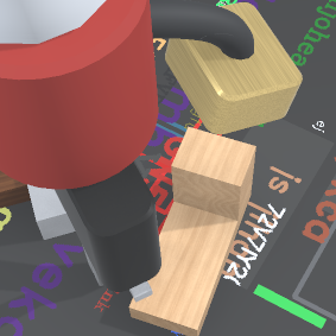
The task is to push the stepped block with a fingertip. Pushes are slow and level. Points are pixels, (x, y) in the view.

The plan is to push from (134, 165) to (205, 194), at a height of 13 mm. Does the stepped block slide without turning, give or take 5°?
No
